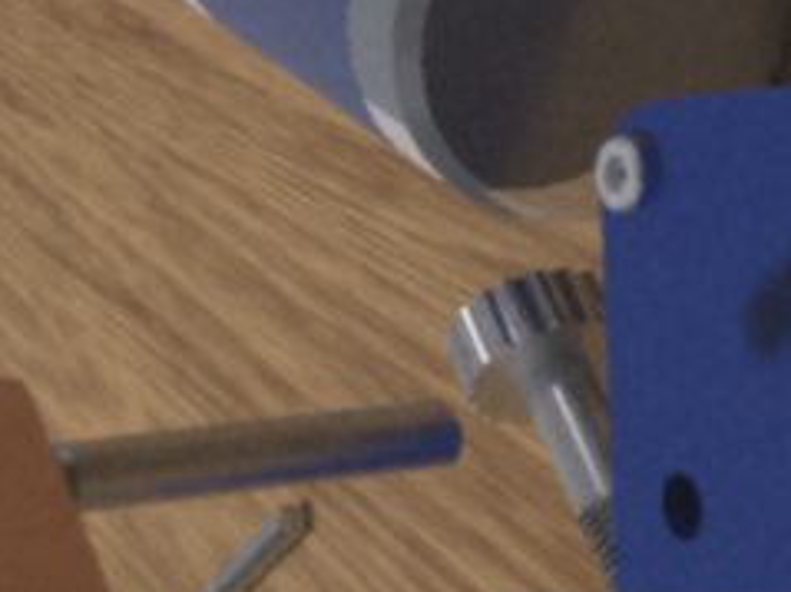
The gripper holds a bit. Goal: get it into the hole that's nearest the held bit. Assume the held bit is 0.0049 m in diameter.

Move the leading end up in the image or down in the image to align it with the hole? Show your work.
Leading end at (446, 432), hole at (681, 506)
Gap along the axis ≈ 19.7 mm
Pushed straight in, it lands at (701, 423)
Its miss has a component of 82.1 px up in the image
Scale that way ≈ 13.9 px/mm
Offset = 82.1 / 13.9 = 5.9 mm
So: Down
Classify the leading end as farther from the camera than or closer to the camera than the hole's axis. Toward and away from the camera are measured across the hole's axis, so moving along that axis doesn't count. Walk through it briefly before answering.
Leading end at (446, 432), hole at (681, 506)
Gap along the axis ≈ 19.7 mm
Pushed straight in, it lands at (701, 423)
Its miss has a component of 29.1 px closer to the camera
Scale that way ≈ 7.98 px/mm
Offset = 29.1 / 7.98 = 3.6 mm
So: Closer
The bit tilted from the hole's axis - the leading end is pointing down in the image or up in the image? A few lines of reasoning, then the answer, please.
Leading end at (446, 432)
20 mm back along its center line: (197, 462)
If it were straight, that would be at (177, 441)
The difference has a component of 22.3 px down in the image
At about 14.58 px/mm, that's 22.3 / 14.58 = 1.5 mm
Its back end leans asin(1.5 / 20) = 4° that way, so its leading end points up in the image
So: Up
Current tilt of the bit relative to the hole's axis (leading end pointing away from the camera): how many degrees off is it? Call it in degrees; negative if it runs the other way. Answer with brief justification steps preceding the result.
Leading end at (446, 432)
20 mm back along its center line: (197, 462)
If it were straight, that would be at (177, 441)
The difference has a component of 14.7 px closer to the camera
At about 5.19 px/mm, that's 14.7 / 5.19 = 2.8 mm
Its back end leans asin(2.8 / 20) = 8° that way, so its leading end points farther from the camera
So: 8
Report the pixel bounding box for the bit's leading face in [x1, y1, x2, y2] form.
[429, 404, 463, 459]
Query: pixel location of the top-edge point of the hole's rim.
(677, 471)
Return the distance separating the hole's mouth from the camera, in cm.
18.0 cm
